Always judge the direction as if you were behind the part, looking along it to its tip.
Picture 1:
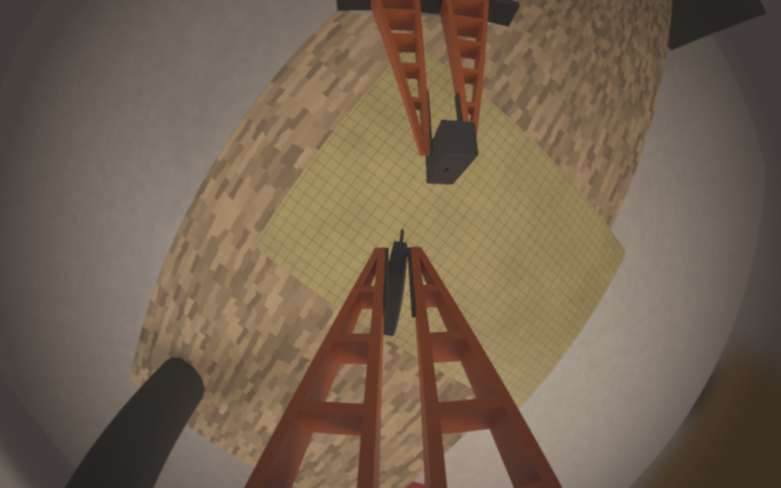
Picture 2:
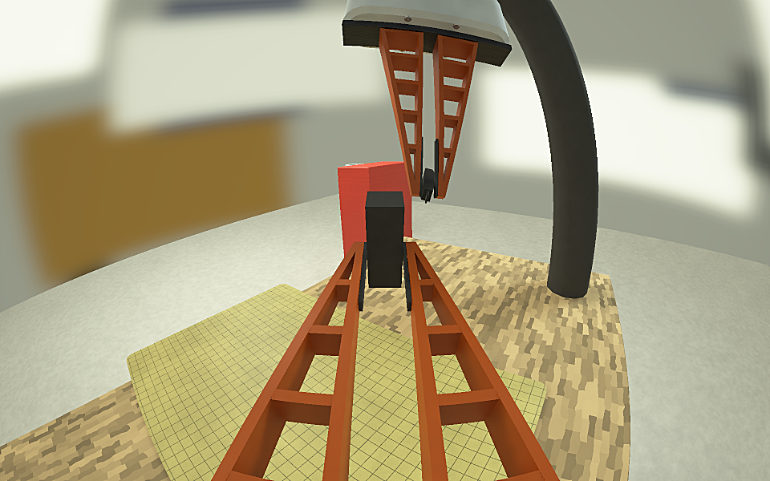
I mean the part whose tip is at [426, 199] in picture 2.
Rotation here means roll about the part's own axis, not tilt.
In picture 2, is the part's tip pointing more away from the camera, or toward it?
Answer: toward

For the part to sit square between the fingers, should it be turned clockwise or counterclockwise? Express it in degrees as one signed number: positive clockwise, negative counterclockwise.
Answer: 7
